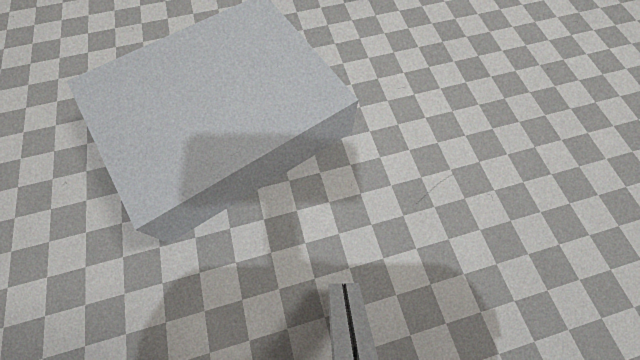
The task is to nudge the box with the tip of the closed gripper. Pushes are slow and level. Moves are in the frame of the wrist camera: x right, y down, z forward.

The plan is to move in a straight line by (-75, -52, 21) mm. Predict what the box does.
It slides, and turns clockwise by about 30° (seen from above).

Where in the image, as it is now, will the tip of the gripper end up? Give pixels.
(173, 161)

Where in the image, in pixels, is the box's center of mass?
(220, 108)

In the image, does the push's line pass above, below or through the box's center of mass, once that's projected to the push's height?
Below it

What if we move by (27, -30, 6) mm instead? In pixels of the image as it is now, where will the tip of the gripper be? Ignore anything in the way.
(409, 215)
